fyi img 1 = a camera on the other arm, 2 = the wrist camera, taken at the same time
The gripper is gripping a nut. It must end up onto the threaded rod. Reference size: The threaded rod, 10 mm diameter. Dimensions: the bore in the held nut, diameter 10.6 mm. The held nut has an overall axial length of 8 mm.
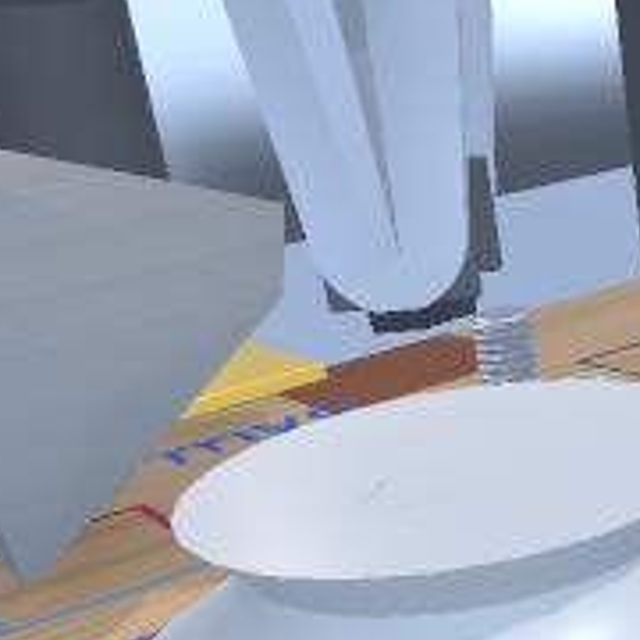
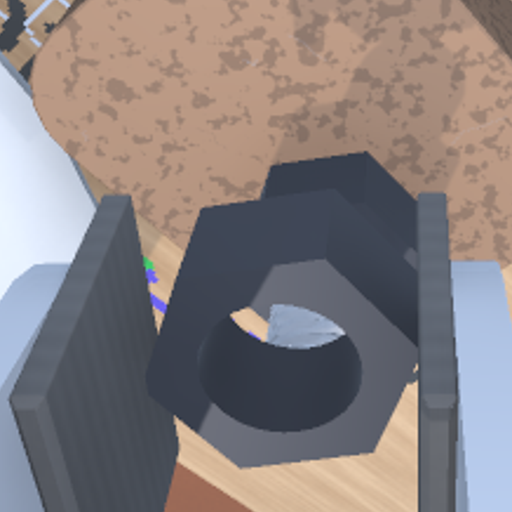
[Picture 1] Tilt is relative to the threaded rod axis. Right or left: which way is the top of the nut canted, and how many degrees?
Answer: Left, 4 degrees

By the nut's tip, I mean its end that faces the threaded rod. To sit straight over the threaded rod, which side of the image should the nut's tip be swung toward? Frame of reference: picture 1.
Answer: Left

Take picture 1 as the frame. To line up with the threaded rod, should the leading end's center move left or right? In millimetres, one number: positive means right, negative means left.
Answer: 11.3

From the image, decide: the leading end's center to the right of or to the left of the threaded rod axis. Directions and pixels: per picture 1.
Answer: left

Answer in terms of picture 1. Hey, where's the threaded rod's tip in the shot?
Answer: (499, 313)

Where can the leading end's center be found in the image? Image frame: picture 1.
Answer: (426, 317)

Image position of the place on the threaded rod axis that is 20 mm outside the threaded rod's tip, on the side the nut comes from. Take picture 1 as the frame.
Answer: (478, 178)

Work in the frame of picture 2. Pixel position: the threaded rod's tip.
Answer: (318, 395)

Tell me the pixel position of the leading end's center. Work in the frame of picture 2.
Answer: (293, 290)

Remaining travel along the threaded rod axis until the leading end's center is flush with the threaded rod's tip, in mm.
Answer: 0.7 mm

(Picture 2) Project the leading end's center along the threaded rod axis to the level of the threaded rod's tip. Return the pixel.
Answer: (294, 283)

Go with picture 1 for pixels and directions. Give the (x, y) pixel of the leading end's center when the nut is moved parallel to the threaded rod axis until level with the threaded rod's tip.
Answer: (427, 322)
